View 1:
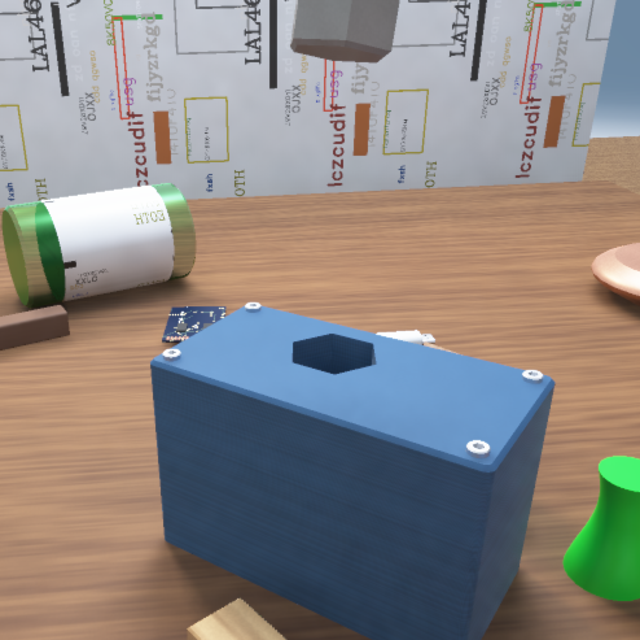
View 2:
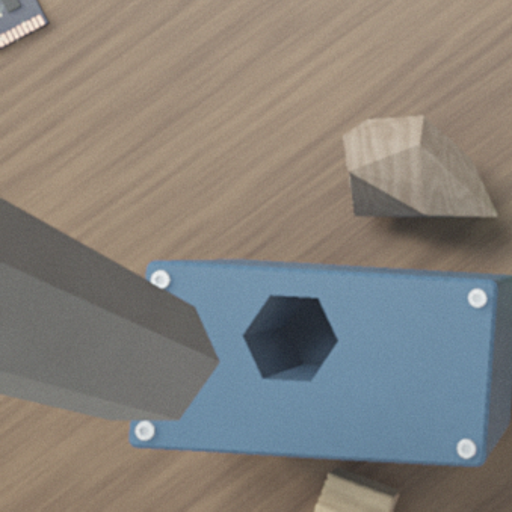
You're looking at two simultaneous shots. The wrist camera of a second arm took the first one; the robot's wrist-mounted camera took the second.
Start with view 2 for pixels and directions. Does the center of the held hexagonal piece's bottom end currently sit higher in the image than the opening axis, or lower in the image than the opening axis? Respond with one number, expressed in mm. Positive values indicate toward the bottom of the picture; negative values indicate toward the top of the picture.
-1.9
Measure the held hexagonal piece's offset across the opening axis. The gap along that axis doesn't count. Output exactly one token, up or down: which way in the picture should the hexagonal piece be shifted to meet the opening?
down
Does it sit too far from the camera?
Yes.
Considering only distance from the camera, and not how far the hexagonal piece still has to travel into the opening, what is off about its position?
It is too far from the camera
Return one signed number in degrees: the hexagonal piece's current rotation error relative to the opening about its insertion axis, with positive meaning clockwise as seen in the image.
-4
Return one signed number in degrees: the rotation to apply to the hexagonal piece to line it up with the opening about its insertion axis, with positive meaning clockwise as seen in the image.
4
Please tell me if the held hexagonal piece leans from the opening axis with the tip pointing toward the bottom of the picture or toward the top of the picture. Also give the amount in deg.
down, 14 degrees
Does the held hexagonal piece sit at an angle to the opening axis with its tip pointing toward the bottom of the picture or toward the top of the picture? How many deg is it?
down, 14 degrees
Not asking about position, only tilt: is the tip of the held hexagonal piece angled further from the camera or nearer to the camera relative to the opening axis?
further
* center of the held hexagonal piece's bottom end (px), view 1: [338, 54]
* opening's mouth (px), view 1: [333, 352]
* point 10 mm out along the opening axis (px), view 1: [334, 322]
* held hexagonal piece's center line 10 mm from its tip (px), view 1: [344, 11]
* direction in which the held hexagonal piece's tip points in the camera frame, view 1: [-0.12, 0.96, 0.26]
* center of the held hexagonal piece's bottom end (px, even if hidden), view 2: [156, 363]
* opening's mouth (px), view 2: [290, 338]
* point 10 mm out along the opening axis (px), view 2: [279, 341]
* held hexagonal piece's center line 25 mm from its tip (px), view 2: [104, 343]
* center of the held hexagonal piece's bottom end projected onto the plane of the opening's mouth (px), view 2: [281, 333]
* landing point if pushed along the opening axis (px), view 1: [326, 349]
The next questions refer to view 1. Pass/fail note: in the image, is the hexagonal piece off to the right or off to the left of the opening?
Off to the left
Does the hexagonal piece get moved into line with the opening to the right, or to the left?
right
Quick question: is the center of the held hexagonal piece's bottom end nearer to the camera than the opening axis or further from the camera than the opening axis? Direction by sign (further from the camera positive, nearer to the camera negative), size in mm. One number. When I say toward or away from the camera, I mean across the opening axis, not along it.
2.3
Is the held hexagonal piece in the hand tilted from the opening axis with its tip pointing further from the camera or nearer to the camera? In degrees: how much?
nearer, 13 degrees
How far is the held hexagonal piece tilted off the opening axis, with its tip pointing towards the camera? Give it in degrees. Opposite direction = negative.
13
